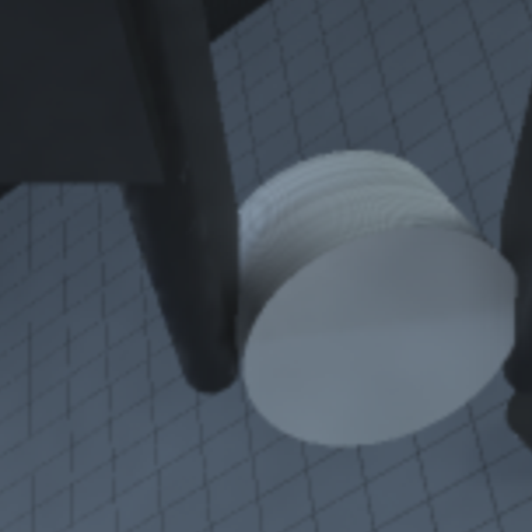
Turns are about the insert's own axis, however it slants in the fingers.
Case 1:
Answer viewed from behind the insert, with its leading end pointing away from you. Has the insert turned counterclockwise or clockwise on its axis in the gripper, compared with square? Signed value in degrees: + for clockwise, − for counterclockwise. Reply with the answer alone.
-22
